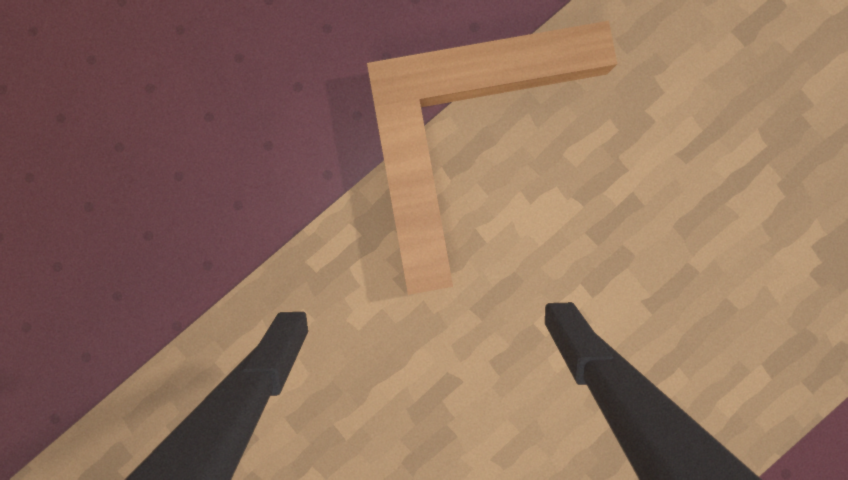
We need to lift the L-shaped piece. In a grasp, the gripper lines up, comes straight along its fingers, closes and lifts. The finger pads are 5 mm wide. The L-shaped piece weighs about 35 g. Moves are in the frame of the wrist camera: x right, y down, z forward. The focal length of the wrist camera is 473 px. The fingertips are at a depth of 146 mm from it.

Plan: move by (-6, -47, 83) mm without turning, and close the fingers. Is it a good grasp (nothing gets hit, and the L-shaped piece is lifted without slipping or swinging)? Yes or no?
Yes

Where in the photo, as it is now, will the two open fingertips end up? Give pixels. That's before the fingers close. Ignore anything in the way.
(336, 195) and (487, 190)

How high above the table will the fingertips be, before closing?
8 mm
